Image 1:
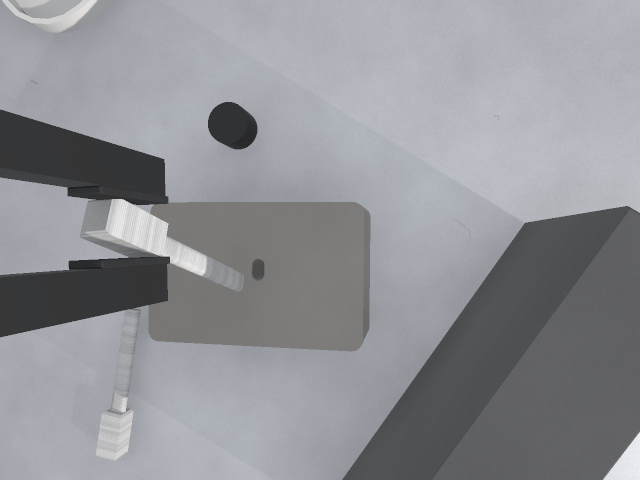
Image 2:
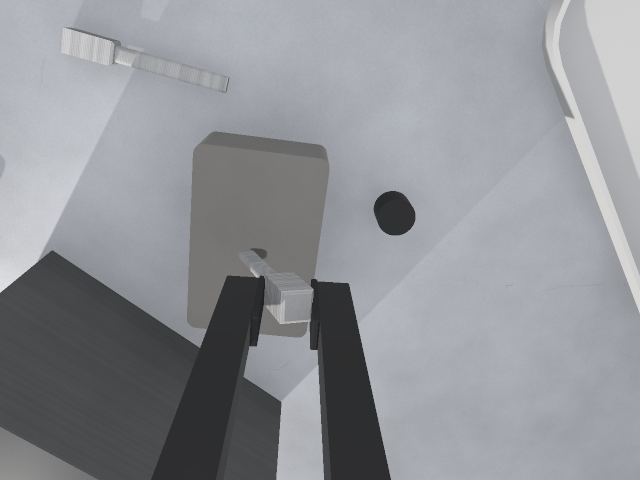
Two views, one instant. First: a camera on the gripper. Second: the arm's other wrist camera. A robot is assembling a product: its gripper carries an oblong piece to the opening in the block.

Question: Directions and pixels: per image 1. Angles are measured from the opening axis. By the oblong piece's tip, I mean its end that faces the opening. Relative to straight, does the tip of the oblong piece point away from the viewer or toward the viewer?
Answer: toward
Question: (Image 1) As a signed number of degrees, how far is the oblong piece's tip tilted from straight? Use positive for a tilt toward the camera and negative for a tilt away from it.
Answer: +8°
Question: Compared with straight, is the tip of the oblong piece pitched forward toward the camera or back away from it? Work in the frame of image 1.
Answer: The tip is pitched forward toward the camera.
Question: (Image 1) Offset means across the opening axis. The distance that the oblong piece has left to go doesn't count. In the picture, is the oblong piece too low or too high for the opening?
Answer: It's too low in the picture.
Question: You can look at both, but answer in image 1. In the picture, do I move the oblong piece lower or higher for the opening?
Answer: Move it higher in the picture.
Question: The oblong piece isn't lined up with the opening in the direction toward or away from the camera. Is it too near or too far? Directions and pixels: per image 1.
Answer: Too far
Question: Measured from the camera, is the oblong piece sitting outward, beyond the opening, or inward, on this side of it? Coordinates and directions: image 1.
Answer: Outward
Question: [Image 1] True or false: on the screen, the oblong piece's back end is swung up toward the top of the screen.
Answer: True
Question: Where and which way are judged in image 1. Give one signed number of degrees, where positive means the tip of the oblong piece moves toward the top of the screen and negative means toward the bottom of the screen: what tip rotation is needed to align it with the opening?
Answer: 20
